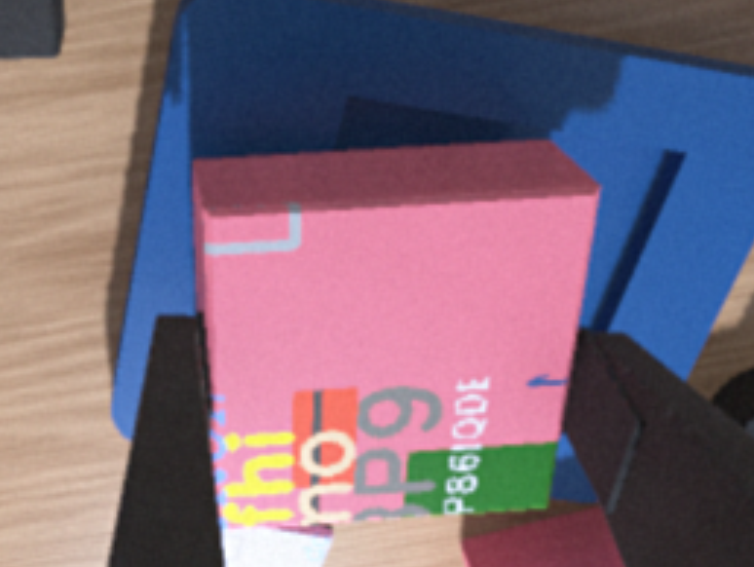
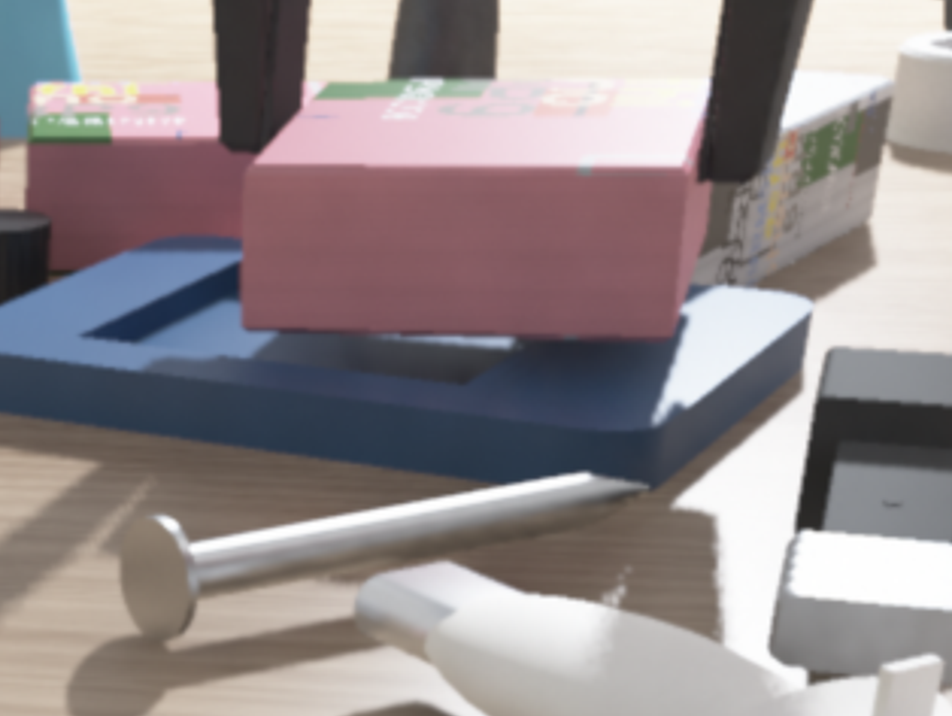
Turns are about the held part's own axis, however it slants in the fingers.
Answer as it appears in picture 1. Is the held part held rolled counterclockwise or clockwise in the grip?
Counterclockwise

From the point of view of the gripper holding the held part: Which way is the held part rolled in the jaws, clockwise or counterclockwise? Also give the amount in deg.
Counterclockwise, 5°

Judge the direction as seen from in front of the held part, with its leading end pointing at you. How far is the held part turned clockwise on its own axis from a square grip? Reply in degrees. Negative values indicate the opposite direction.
+5

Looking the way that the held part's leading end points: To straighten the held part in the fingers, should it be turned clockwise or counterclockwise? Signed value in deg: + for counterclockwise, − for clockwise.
-5
